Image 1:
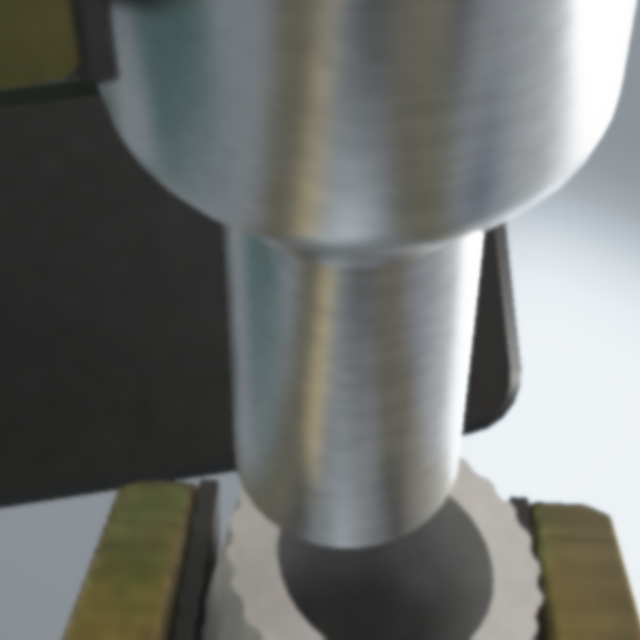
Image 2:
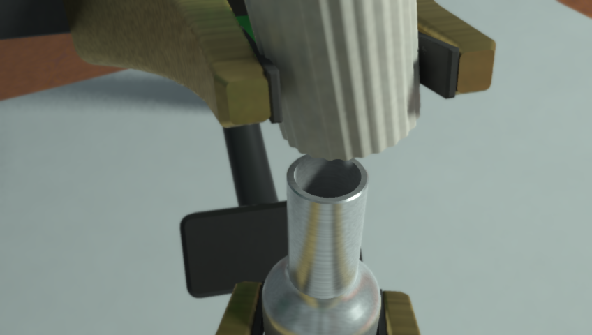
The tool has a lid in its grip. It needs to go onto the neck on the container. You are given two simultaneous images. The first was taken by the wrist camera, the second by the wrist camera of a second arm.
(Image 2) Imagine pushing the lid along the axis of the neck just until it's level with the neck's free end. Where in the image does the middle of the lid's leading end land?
(343, 171)
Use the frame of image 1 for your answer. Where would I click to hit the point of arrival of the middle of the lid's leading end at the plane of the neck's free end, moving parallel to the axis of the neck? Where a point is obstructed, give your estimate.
(392, 456)
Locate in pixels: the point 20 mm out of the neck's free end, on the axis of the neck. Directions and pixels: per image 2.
(335, 25)
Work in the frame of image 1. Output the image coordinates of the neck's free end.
(346, 453)
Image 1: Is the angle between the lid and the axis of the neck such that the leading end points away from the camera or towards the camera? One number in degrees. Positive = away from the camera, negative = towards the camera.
0
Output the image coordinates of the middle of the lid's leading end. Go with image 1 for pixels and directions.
(386, 560)
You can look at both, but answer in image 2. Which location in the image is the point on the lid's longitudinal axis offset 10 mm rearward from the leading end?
(336, 36)
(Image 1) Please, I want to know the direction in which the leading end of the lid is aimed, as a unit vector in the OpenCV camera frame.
[0.20, -0.71, -0.67]
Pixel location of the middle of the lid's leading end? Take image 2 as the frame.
(348, 113)
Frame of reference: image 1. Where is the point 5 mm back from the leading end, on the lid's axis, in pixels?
(364, 609)
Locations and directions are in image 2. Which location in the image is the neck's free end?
(327, 174)
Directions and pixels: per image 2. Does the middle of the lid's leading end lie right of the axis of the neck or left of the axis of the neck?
right
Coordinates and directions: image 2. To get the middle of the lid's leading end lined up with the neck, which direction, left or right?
left
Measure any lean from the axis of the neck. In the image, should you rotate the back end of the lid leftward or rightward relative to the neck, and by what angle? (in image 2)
Rightward, 11°
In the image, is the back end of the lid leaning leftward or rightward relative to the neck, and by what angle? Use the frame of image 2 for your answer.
Leftward, 11°
